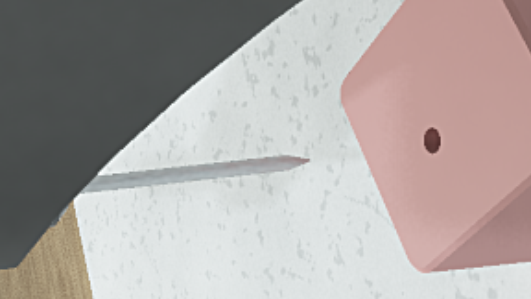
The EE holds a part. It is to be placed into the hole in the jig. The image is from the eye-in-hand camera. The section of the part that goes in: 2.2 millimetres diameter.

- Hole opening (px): (432, 140)
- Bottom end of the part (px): (309, 160)
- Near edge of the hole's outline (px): (440, 139)
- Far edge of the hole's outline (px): (423, 141)
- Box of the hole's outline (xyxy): [423, 127, 440, 153]
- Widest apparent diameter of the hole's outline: 26 px
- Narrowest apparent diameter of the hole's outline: 17 px
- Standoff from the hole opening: 17.1 mm
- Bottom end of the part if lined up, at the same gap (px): (315, 151)
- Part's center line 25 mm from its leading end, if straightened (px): (135, 176)
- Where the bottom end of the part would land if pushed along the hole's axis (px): (425, 149)

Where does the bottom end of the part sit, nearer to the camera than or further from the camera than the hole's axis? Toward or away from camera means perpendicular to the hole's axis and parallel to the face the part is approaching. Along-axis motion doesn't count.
Further

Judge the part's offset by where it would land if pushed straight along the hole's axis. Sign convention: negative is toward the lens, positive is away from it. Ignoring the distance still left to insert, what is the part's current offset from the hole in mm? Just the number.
1.5

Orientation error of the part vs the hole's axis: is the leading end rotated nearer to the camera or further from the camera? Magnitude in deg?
0°

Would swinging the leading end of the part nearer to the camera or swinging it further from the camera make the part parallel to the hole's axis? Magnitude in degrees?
0°
